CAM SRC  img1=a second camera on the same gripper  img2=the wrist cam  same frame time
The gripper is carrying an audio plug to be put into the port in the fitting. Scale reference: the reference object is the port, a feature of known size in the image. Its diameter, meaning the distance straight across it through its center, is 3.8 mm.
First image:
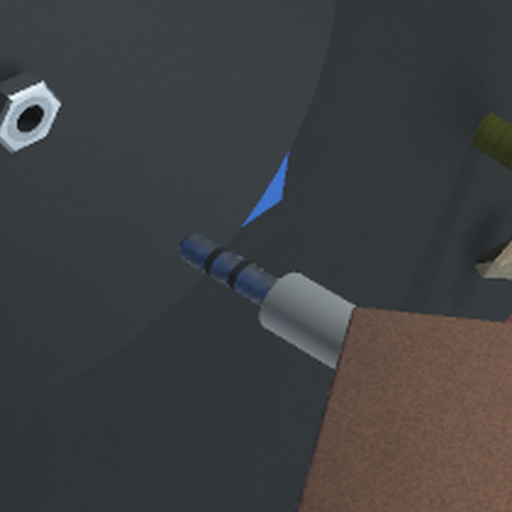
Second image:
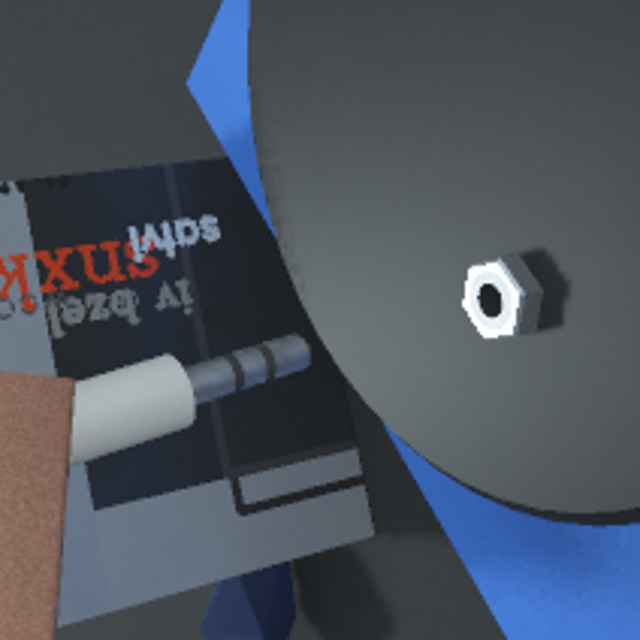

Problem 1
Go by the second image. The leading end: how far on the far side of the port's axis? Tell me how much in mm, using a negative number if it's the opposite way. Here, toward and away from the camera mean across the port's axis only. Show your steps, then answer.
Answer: The second image: leading end at [303, 349], port at [490, 300]
The first image: leading end at [188, 244], port at [30, 118]
Let g be the gap along the axis, d the offset away from the second image's camera, and s the offset downward in the second image
s ≈ 1.2 mm
In the second image it looks 18.1 mm out along the axis: 0.74 g + 0.67 d = 18.1
In the first image it looks 20.9 mm out along the axis: 0.8 g - 0.22 d - 0.55 s = 20.9
Solving: g = 26.4 mm, d = -2.1 mm
Final answer: -2.1
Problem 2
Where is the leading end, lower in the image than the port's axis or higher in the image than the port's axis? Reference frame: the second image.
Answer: Lower
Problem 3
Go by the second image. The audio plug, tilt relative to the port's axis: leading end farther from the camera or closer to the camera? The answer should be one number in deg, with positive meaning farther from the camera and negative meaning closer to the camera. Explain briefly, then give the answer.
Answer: If it were straight, the audio plug would be seen about 56° from end-on
It's seen about 60° from end-on
Its back end leans 60 - 56 = 4° farther from the camera, so its leading end points closer to the camera
Final answer: -4
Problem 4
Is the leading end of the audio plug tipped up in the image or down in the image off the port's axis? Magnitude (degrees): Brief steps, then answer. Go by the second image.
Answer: Leading end at [303, 349]
20 mm back along its center line: [118, 409]
If it were straight, that would be at [119, 386]
The difference has a component of 22.9 px down in the image
At about 11.3 px/mm, that's 22.9 / 11.3 = 2.0 mm
Its back end leans asin(2.0 / 20) = 6° that way, so its leading end points up in the image
Final answer: Up, 6°
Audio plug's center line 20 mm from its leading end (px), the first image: [324, 325]
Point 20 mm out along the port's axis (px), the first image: [159, 200]
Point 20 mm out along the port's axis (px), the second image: [340, 329]
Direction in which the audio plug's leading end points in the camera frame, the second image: [0.88, -0.23, 0.42]
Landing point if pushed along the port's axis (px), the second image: [506, 309]
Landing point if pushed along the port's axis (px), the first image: [15, 134]
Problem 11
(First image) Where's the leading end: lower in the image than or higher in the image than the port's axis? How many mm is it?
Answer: Lower, 2.4 mm
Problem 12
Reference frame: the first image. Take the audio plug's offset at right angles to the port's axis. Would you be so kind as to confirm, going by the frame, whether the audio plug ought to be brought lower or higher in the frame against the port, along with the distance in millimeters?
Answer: Higher, 2.4 mm
